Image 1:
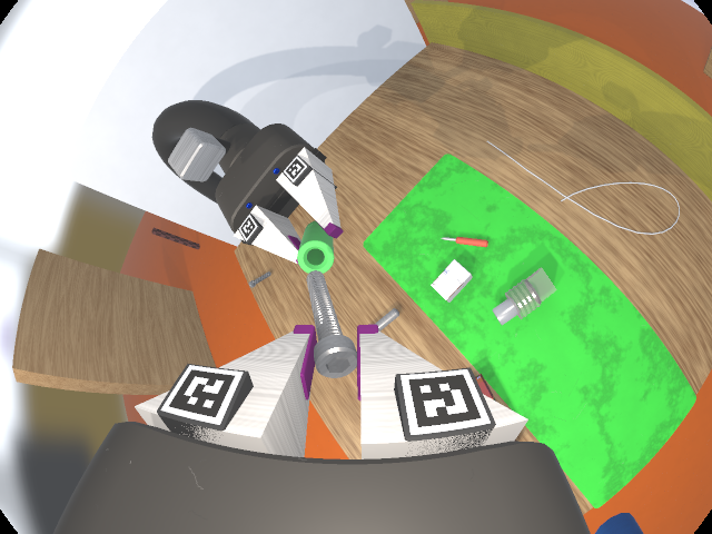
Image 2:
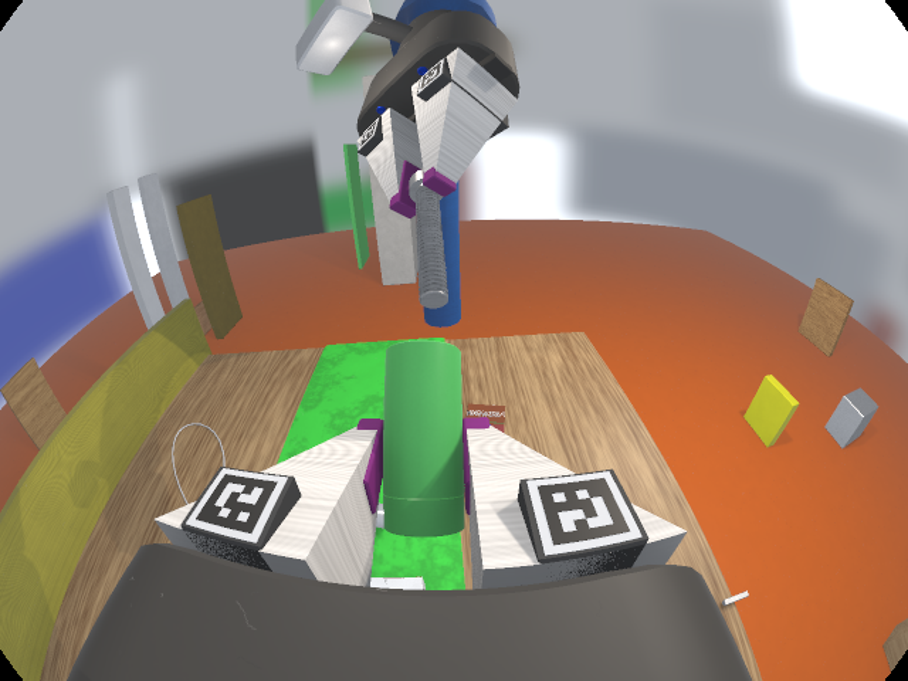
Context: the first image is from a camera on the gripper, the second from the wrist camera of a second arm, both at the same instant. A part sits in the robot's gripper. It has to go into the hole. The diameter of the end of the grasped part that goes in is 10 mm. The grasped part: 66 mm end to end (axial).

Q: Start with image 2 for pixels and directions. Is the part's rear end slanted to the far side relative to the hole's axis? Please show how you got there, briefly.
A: Tip at (434, 301)
50 mm back along its center line: (427, 203)
If it were straight, that would be at (435, 190)
The difference has a component of 11.7 px to the far side
At about 1.63 px/mm, that's 11.7 / 1.63 = 7.2 mm
Its rear end leans asin(7.2 / 50) = 8° that way, so its tip points to the near side
Final answer: Yes

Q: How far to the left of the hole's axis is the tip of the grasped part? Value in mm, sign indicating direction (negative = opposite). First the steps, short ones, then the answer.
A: Tip at (434, 301), hole at (423, 352)
Gap along the axis ≈ 18.5 mm
Pushed straight in, it lands at (433, 355)
Its miss has a component of 10.6 px right
Scale that way ≈ 3.28 px/mm
Offset = 10.6 / 3.28 = 3.2 mm
Final answer: -3.2

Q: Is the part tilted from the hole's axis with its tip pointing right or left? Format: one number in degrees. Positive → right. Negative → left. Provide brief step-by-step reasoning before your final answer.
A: Tip at (434, 301)
50 mm back along its center line: (427, 203)
If it were straight, that would be at (435, 190)
The difference has a component of 7.5 px left
At about 2.44 px/mm, that's 7.5 / 2.44 = 3.1 mm
Its rear end leans asin(3.1 / 50) = 4° that way, so its tip points right
Final answer: 4

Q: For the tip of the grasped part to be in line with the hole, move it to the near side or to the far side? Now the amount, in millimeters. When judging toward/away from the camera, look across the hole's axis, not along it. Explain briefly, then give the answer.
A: Image 2: tip at (434, 301), hole at (423, 352)
Image 1: tip at (315, 278), hole at (315, 258)
Let g be the gap along the axis, d the offset away from image 2's camera, and s the offset to the right in image 2
s ≈ 3.2 mm
In image 2 it looks 16.8 mm out along the axis: 0.95 g - 0.3 d = 16.8
In image 1 it looks 1.0 mm across the axis (right is positive): 0.87 d - 0.5 s = 1.0
Solving: g = 18.6 mm, d = 3.0 mm
Final answer: Near side, 3.0 mm
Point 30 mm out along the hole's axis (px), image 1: (313, 280)
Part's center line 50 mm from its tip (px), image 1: (330, 336)
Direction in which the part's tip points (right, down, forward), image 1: [-0.25, -0.42, 0.87]
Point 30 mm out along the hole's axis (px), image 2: (424, 266)
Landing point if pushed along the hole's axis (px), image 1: (316, 264)
